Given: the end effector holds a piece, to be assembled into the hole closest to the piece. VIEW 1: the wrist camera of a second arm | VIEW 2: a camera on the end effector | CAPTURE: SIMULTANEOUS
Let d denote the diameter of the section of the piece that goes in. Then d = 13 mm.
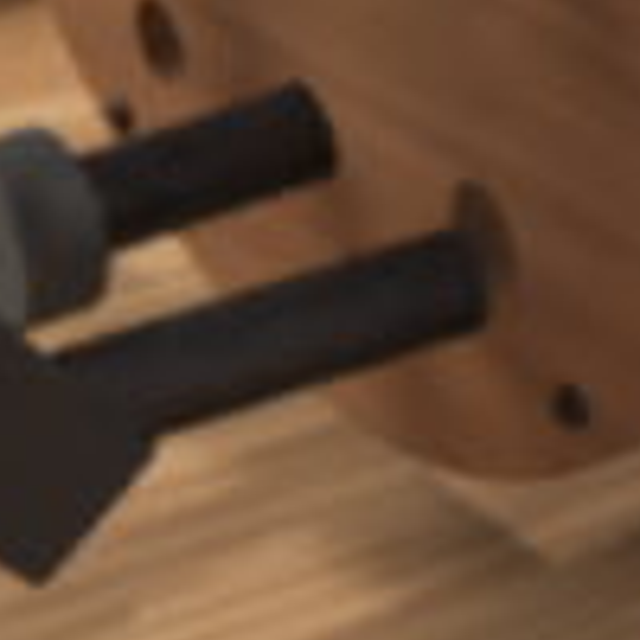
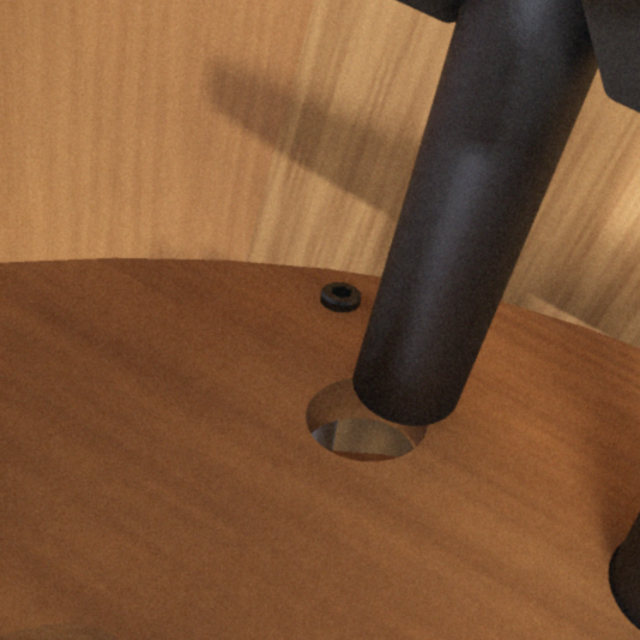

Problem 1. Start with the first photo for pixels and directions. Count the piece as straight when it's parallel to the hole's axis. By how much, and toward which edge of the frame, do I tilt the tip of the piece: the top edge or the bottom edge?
4° toward the top edge

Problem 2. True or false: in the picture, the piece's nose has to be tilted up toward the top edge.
True

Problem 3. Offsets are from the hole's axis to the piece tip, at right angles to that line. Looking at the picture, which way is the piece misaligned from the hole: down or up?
Down

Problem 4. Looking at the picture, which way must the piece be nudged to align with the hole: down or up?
Up

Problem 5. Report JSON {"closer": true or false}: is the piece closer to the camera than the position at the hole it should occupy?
{"closer": false}

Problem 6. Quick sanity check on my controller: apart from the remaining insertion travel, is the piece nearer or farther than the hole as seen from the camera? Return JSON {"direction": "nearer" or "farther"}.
{"direction": "farther"}

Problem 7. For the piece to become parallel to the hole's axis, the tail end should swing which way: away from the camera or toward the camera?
Toward

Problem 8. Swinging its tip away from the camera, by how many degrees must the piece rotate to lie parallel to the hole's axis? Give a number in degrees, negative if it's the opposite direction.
+4
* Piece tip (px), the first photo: (462, 279)
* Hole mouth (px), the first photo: (483, 236)
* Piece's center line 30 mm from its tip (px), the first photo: (212, 360)
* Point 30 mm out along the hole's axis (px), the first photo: (246, 329)
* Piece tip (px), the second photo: (407, 384)
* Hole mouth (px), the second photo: (368, 417)
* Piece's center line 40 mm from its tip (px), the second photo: (512, 88)
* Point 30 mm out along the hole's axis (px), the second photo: (415, 195)
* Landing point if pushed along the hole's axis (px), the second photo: (404, 399)
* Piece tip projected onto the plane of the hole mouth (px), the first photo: (480, 272)
